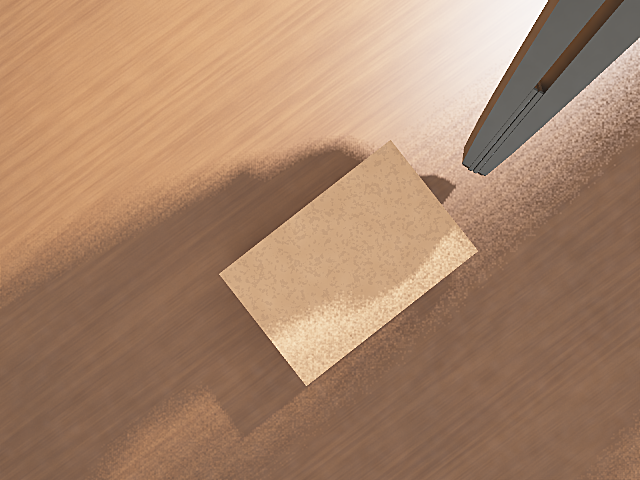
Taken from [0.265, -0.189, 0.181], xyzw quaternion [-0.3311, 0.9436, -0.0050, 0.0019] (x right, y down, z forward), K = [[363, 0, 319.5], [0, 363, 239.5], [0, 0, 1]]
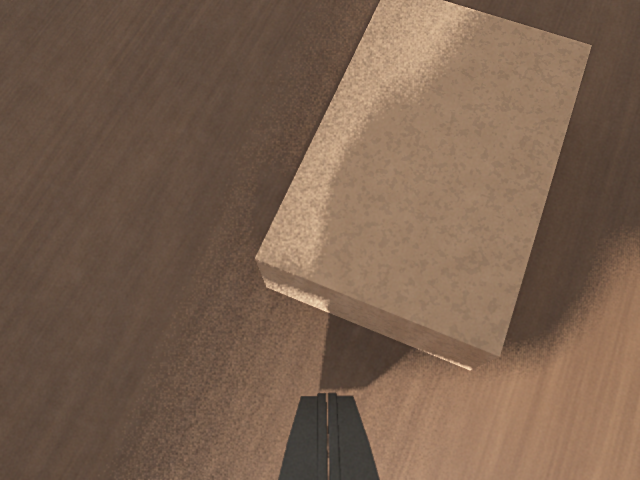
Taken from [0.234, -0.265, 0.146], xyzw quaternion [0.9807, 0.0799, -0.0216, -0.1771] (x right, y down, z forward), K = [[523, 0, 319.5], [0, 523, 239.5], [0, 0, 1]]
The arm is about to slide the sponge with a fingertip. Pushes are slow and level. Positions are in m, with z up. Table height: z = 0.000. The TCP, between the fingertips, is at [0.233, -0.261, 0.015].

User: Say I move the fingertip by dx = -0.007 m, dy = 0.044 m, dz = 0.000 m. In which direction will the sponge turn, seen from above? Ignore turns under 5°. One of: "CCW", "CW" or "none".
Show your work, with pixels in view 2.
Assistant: The push goes from [327, 418] to [328, 243].
In view 2, it goes mostly up.
The center of mass is at [427, 167].
The push's line passes left of the center of mass.
Pushing up, left of the center of mass, turns it clockwise.
Answer: CW

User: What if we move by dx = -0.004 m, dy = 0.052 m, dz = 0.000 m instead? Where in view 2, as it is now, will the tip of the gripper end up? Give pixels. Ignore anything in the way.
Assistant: [344, 215]

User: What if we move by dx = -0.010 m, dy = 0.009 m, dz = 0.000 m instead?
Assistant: [291, 373]
